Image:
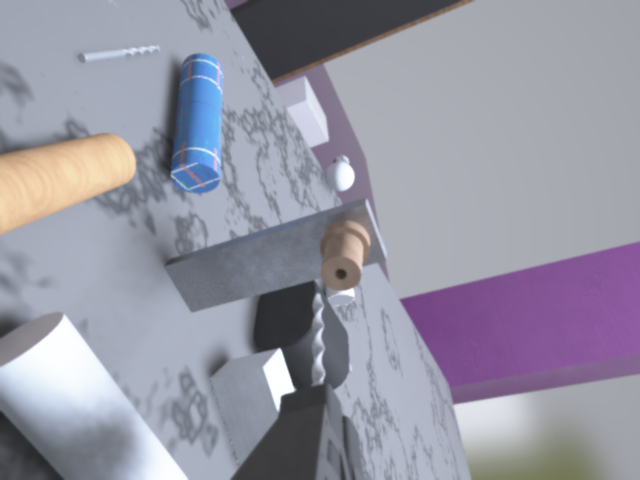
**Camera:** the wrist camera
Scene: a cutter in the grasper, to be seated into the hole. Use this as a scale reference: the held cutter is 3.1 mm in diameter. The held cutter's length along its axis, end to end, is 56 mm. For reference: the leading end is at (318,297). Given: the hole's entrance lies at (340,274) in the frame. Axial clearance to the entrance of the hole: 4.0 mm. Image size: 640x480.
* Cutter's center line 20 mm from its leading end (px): (318,349)
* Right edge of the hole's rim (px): (346,275)
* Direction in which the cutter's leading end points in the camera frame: [0.01, -0.54, 0.84]
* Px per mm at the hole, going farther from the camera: 3.0
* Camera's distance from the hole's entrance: 12.6 cm
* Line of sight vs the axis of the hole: 32 deg
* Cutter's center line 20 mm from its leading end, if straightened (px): (308,343)
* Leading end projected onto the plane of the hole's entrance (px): (319,289)
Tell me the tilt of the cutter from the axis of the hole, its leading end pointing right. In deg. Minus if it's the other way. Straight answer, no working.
-8
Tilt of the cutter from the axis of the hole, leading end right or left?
Left
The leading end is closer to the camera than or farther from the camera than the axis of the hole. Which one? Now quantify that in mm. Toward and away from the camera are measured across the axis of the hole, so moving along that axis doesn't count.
6.6 mm farther
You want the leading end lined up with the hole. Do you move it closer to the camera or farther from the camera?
Closer
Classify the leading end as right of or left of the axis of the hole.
Left
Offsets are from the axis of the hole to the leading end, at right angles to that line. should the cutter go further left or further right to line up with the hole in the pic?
further right
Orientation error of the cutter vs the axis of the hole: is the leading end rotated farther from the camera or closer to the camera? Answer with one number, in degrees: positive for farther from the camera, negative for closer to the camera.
-4
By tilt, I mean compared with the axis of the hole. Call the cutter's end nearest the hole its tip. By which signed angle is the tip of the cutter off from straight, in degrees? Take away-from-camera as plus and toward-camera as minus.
-4°
